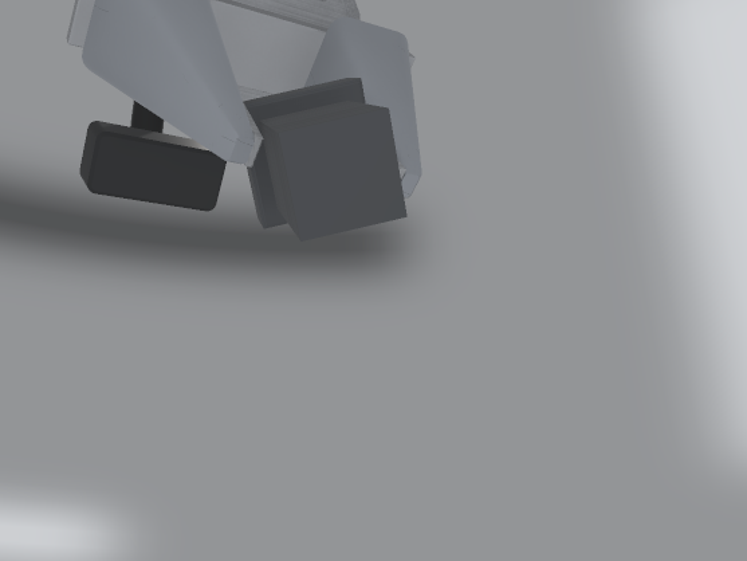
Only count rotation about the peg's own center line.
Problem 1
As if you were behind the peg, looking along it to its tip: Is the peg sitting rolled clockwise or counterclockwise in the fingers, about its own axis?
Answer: Clockwise
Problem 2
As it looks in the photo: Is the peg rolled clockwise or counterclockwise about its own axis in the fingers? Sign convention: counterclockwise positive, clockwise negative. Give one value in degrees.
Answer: 25.8
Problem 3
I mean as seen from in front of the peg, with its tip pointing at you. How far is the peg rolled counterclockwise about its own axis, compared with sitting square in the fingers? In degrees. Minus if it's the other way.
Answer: 25.8
